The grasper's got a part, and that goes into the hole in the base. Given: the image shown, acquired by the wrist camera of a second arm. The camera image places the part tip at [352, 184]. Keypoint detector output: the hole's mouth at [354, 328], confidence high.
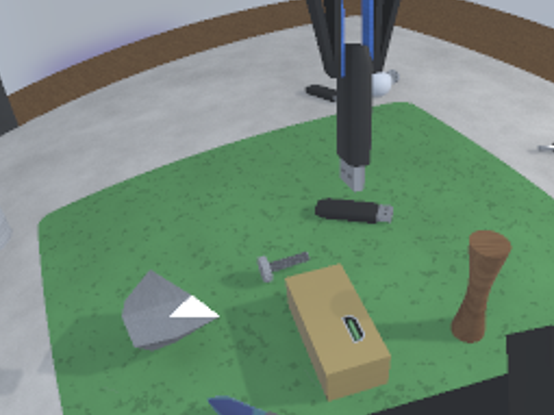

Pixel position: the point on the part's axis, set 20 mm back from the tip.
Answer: [353, 127]
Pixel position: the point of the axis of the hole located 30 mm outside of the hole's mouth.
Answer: [354, 278]
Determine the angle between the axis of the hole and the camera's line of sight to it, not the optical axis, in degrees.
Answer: 41
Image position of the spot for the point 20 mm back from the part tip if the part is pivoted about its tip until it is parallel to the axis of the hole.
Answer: [352, 132]
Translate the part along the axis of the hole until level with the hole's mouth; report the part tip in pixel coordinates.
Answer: [352, 328]
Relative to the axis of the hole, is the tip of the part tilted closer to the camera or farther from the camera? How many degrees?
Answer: 11 deg closer
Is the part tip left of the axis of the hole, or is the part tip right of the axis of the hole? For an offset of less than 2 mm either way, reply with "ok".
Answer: ok
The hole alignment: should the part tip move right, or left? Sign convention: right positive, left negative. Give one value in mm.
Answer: 0.8
